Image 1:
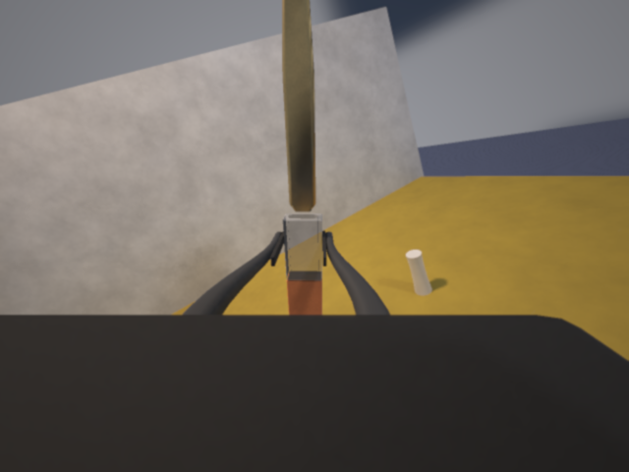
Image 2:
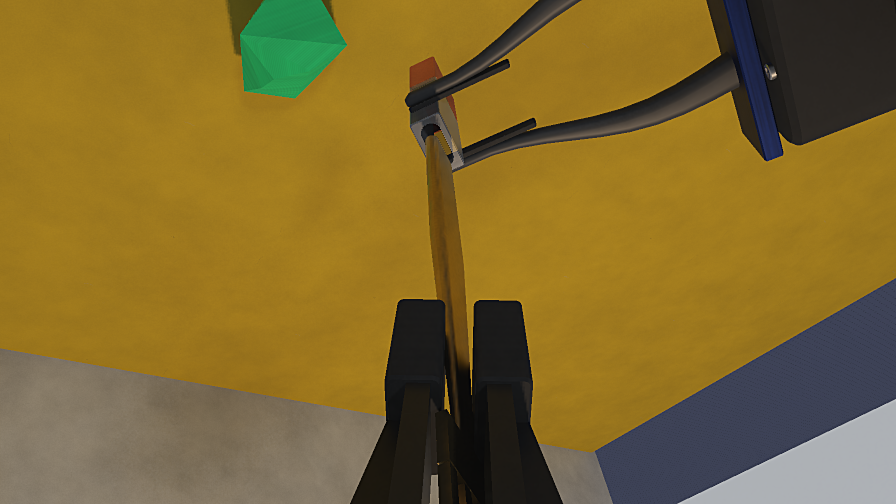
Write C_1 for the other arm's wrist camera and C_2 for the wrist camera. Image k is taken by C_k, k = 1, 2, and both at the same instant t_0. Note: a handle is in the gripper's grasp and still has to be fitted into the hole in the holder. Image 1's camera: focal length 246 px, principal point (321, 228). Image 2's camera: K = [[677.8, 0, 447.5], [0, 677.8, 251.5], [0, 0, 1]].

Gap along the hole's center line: 2.9 mm
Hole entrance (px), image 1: (303, 216)
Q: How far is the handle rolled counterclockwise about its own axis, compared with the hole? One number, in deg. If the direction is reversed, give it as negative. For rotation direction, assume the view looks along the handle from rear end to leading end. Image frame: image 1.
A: 0
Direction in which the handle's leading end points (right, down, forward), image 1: [0.00, 0.93, 0.38]
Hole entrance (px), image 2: (437, 145)
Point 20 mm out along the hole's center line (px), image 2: (439, 172)
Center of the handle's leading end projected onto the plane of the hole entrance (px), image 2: (437, 145)
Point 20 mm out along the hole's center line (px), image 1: (301, 178)
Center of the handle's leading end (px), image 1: (302, 211)
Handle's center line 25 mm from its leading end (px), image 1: (301, 161)
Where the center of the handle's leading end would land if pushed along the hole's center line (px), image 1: (303, 216)
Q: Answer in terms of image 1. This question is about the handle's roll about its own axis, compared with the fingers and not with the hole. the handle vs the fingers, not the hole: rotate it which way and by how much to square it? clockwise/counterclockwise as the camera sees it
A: clockwise, 25°
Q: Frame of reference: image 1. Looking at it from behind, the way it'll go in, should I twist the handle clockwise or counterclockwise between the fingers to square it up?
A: clockwise
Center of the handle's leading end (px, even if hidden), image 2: (438, 149)
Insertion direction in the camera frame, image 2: [-0.05, -0.53, 0.85]
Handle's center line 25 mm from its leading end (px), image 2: (441, 184)
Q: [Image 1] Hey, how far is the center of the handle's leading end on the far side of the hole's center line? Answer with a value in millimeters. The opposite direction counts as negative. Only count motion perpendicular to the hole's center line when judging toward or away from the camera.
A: -0.1
